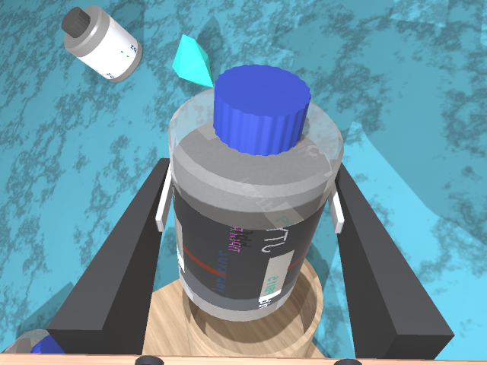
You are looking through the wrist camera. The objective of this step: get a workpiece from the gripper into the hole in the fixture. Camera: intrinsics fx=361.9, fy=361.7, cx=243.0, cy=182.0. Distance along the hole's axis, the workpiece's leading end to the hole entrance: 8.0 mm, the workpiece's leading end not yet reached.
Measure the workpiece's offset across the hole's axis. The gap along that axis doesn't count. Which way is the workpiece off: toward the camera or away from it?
Away from the camera, 5.5 mm.
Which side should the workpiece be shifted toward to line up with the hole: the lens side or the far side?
the lens side
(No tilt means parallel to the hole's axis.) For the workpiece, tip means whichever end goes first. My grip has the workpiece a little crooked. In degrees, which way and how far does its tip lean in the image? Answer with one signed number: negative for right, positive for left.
3°
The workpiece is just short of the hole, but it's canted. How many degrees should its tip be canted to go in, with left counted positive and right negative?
-3°
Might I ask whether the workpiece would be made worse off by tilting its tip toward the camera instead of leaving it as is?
No
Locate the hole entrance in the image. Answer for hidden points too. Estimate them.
x=252, y=289
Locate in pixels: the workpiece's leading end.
x=237, y=266
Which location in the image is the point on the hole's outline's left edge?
x=189, y=283
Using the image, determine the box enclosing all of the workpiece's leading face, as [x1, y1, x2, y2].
[184, 223, 290, 318]
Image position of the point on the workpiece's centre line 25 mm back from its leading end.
x=242, y=230
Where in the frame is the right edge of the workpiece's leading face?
x=290, y=272
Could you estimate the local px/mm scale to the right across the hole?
2.4
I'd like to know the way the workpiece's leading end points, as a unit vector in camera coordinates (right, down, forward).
[-0.09, 0.69, 0.72]
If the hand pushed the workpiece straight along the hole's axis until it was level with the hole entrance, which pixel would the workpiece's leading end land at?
x=237, y=276
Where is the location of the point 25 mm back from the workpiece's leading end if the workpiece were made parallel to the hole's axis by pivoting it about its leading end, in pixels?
x=239, y=227
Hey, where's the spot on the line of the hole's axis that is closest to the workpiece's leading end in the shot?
x=254, y=278
